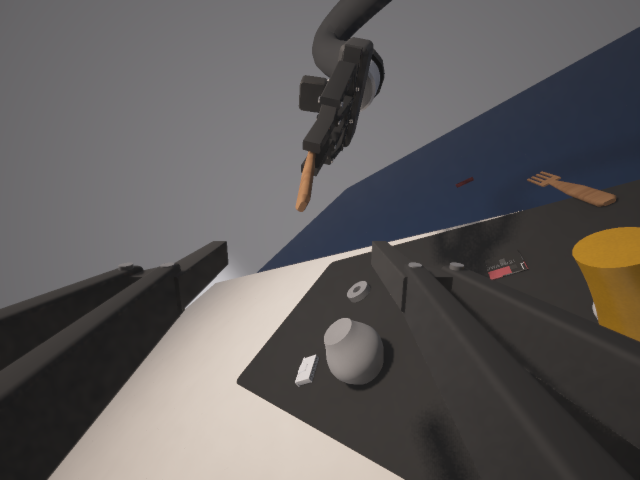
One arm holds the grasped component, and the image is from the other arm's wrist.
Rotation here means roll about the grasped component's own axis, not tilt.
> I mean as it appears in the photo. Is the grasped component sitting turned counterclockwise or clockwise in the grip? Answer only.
clockwise
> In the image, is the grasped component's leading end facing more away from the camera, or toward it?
toward
